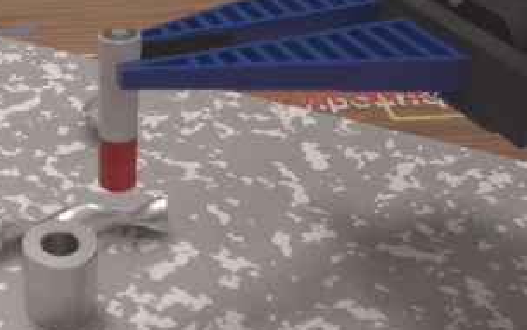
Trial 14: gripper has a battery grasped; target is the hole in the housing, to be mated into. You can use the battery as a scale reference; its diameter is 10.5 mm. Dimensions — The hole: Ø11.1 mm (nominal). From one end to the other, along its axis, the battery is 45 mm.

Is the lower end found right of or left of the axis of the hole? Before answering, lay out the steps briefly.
Lower end at [117, 183], hole at [60, 242]
Gap along the axis ≈ 21.3 mm
Pushed straight in, it lands at [114, 241]
Its miss has a component of 53.7 px right
Scale that way ≈ 3.36 px/mm
Offset = 53.7 / 3.36 = 16.0 mm
So: right
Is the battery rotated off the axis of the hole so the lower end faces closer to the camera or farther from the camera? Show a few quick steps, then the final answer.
If it were straight, the battery would be seen about 53° from end-on
It's seen about 60° from end-on
Its top leans 60 - 53 = 7° farther from the camera, so its lower end points closer to the camera
So: closer
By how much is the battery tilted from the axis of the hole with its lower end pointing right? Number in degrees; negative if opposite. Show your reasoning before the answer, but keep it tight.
Lower end at [117, 183]
30 mm back along its center line: [119, 85]
If it were straight, that would be at [122, 91]
The difference has a component of 3.4 px left
At about 3.87 px/mm, that's 3.4 / 3.87 = 0.9 mm
Its top leans asin(0.9 / 30) = 2° that way, so its lower end points right
So: 2
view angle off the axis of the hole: 50°
